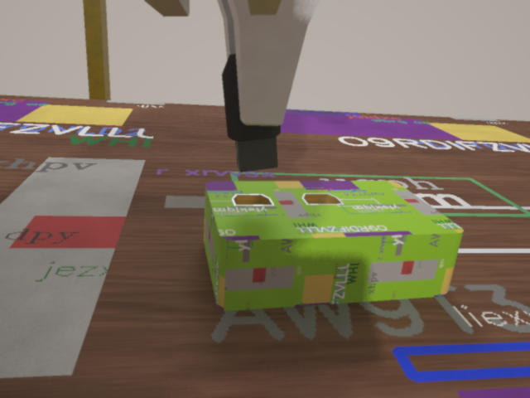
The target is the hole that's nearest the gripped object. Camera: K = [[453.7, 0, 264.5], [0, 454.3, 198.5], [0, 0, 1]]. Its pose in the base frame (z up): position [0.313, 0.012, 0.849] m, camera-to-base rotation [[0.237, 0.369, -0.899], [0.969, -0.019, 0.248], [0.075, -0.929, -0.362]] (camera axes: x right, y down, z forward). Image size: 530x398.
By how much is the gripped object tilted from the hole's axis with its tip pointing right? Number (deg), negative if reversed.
8
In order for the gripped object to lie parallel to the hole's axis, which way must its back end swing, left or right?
Right
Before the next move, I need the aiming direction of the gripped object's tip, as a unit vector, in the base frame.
[0.00, 0.14, -0.99]
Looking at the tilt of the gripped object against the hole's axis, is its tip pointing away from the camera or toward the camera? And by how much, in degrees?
Away, 2°
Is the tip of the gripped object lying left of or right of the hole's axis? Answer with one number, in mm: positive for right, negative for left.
1
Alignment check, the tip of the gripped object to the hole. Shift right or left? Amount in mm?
Left, 1 mm
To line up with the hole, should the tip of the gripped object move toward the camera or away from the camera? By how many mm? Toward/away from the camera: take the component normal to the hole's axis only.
Away, 4 mm
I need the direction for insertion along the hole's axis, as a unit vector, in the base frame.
[0.00, 0.00, -1.00]
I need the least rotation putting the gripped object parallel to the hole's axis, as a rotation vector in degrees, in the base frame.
[-8, 0, 0]
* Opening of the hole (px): [251, 199]
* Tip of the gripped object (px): [256, 165]
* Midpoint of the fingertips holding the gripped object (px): [255, 118]
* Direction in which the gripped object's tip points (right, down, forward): [0.06, 0.92, 0.39]
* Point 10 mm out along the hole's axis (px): [253, 174]
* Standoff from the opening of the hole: 15 mm
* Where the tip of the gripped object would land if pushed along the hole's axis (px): [253, 204]
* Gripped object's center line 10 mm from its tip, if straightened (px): [258, 138]
